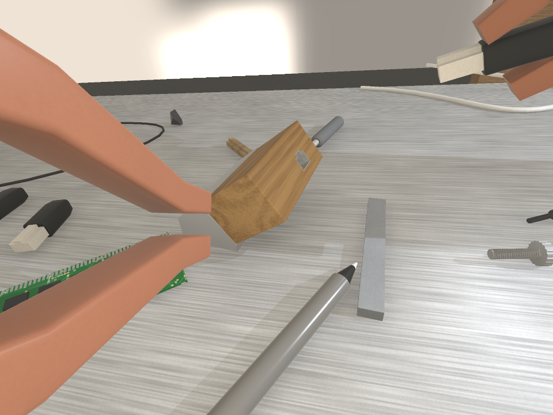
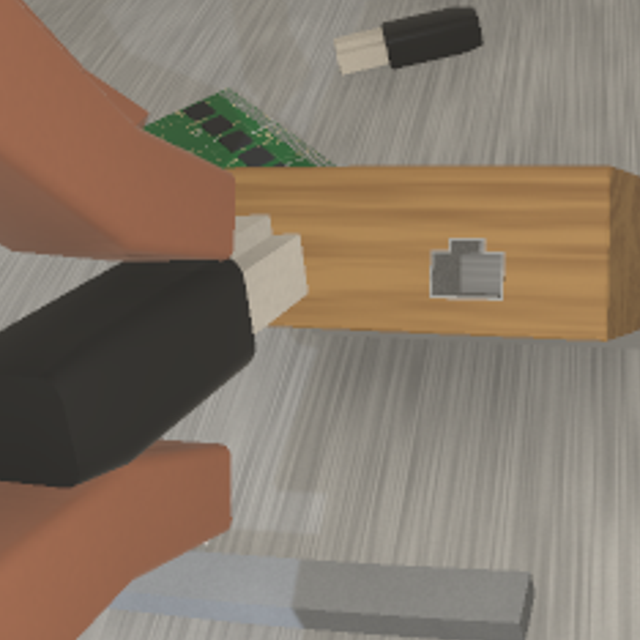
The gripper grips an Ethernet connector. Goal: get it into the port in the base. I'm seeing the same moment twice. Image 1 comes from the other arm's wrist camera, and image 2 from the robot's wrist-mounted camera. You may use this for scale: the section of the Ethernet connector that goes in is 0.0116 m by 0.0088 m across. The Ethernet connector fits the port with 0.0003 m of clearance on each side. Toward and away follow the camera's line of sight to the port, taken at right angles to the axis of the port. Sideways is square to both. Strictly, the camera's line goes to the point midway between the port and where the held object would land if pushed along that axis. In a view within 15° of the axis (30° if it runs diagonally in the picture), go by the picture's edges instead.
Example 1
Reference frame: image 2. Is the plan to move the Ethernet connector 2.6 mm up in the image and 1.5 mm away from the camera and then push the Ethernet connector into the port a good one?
Not yet. That move goes the wrong way. Swing the Ethernet connector's back end 17.0° up in the image, pivoting on its tip. Shift the Ethernet connector 2.6 mm down in the image and 1.5 mm away from the camera. Then guide it straight in.
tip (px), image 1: [438, 71]
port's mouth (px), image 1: [303, 160]
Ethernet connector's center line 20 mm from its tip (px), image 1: [496, 53]
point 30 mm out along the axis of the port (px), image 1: [347, 134]
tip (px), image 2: [257, 263]
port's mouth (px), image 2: [466, 275]
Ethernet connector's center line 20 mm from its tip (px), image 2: [163, 327]
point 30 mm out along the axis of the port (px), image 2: [401, 278]
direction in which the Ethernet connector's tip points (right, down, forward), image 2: [0.28, -0.32, 0.91]
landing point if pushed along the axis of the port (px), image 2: [474, 259]
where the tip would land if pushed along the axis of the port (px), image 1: [301, 155]
